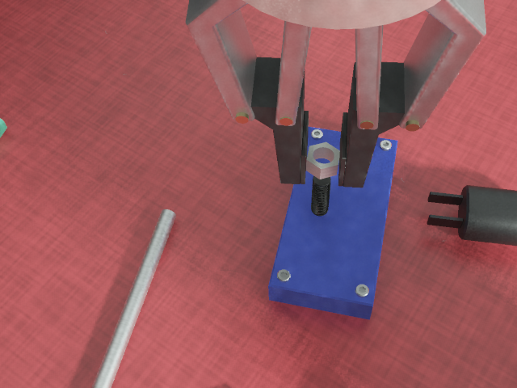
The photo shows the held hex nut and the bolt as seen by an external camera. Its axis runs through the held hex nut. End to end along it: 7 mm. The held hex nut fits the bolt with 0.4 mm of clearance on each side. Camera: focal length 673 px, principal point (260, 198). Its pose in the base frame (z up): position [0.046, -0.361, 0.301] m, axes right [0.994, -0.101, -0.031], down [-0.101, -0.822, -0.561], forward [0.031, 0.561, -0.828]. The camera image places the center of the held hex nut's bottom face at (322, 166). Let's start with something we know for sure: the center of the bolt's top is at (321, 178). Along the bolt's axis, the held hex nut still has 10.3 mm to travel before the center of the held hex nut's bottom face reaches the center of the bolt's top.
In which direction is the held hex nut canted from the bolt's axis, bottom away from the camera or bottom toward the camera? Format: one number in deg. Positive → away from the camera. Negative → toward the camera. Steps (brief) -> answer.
Bottom at (322, 166)
10 mm back along its center line: (324, 150)
If it were straight, that would be at (323, 151)
The difference has a component of 1.2 px away from the camera
At about 1.98 px/mm, that's 1.2 / 1.98 = 0.6 mm
Its top leans asin(0.6 / 10) = 3° that way, so its bottom points toward the camera
So: -3

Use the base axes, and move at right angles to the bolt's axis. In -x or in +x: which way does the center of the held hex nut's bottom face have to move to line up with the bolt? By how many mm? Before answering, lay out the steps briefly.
Move right ≈ 0.3 mm, along [0.98, -0.21, 0.00]
Move away from the camera ≈ 1.2 mm, along [0.21, 0.98, 0.00]
x: 0.3 × 0.98 + 1.2 × 0.21 = 0.5 mm
So: +x, 0.5 mm

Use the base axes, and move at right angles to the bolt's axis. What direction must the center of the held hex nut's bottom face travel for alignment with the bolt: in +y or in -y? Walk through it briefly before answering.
Move right ≈ 0.3 mm, along [0.98, -0.21, 0.00]
Move away from the camera ≈ 1.2 mm, along [0.21, 0.98, 0.00]
y: 0.3 × -0.21 + 1.2 × 0.98 = 1.1 mm
So: +y

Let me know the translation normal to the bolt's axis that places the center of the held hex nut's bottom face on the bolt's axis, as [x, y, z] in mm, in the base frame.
[0.5, 1.1, 0.0]

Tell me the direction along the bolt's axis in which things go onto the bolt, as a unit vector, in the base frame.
[0.00, 0.00, -1.00]
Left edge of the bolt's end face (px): (312, 178)
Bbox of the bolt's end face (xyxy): [312, 171, 330, 186]
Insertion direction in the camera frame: [0.03, 0.56, 0.83]
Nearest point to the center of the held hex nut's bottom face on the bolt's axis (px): (322, 164)
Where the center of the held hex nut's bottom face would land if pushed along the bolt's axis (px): (321, 180)
